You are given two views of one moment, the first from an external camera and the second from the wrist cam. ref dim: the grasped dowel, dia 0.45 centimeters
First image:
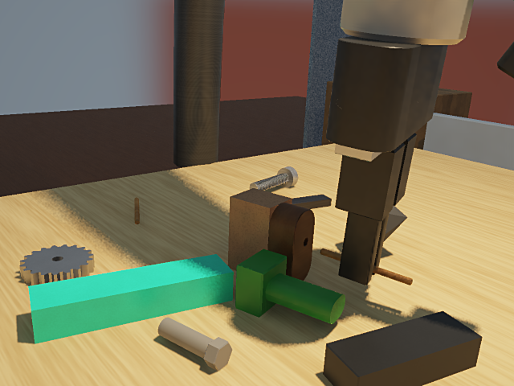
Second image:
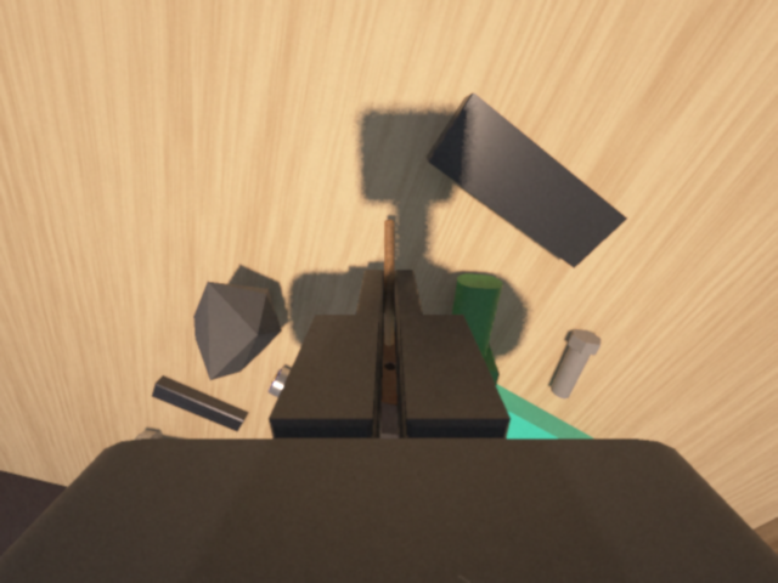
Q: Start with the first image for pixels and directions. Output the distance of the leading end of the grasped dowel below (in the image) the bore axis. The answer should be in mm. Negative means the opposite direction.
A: 2.6

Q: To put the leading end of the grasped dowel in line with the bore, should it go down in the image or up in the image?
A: Up

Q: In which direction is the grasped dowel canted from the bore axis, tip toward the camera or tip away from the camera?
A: Toward

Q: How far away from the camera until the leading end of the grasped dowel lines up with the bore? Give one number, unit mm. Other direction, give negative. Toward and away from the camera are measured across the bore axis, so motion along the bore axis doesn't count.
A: -3.3

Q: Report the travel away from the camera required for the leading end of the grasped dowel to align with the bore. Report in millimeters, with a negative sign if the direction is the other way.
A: -3.3
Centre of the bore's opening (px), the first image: (305, 242)
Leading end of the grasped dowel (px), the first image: (321, 250)
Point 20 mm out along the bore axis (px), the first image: (332, 250)
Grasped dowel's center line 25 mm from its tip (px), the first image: (356, 263)
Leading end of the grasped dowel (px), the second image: (389, 343)
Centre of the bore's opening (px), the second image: (390, 366)
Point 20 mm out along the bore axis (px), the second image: (393, 334)
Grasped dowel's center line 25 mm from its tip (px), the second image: (389, 298)
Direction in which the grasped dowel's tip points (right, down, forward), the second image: [0.00, 0.91, 0.42]
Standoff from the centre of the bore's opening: 11.1 mm
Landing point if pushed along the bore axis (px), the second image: (387, 360)
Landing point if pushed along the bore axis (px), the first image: (306, 246)

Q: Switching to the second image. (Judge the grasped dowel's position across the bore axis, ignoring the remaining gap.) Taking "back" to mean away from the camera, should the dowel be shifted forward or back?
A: forward

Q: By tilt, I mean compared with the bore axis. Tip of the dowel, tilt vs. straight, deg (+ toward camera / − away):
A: 4°

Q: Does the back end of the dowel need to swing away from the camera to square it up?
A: No
